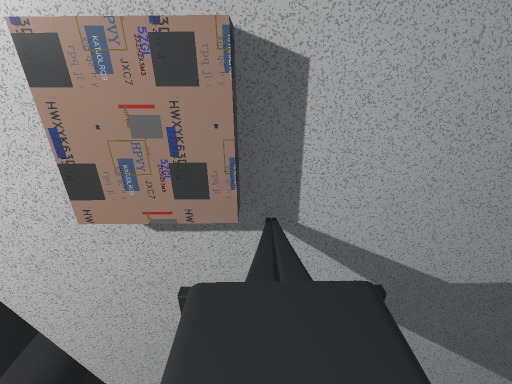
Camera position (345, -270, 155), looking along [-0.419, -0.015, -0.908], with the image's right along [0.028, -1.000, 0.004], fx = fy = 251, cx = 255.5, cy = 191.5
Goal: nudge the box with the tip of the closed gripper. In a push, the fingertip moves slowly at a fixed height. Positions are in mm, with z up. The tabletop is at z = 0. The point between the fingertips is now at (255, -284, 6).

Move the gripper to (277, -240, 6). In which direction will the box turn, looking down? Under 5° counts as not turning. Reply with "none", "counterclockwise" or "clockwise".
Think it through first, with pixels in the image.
The push goes from (271, 221) to (205, 190).
In the image, it goes mostly left.
The center of mass is at (150, 132). Projected to the push's height, it's at (155, 129).
The push's line passes below the center of mass.
Pushing left, below the center of mass, turns it clockwise.
Answer: clockwise

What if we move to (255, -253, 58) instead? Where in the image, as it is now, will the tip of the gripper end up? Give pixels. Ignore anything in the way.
(215, 273)
